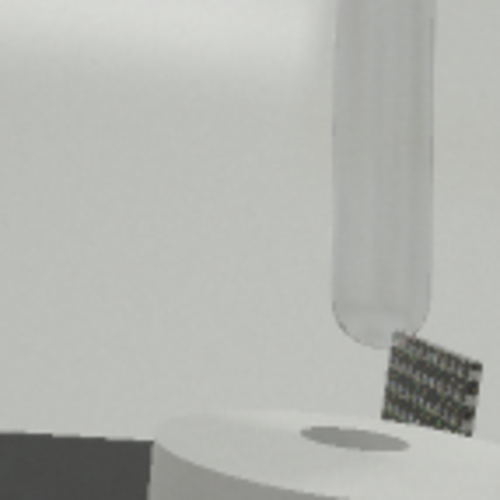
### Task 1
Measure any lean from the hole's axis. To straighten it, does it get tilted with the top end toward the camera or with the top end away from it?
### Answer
Top toward
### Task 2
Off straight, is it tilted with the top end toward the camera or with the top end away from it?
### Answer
Top away
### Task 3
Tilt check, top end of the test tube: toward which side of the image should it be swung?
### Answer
Right
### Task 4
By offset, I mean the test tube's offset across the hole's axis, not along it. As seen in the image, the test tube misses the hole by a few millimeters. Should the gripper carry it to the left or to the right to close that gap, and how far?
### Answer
To the left, 2 mm
